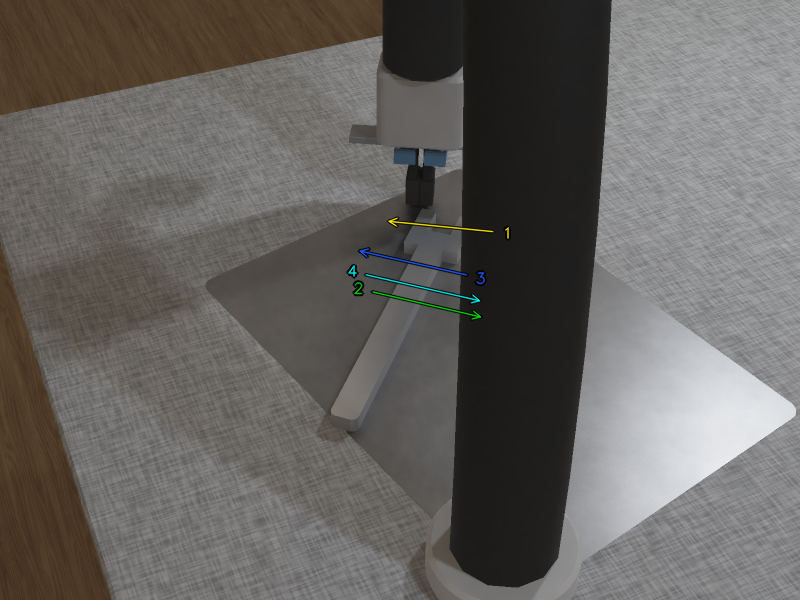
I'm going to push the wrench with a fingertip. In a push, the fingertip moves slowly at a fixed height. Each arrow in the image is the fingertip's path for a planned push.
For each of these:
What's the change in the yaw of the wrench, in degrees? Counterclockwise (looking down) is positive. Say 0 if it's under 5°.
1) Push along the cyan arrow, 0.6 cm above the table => -31
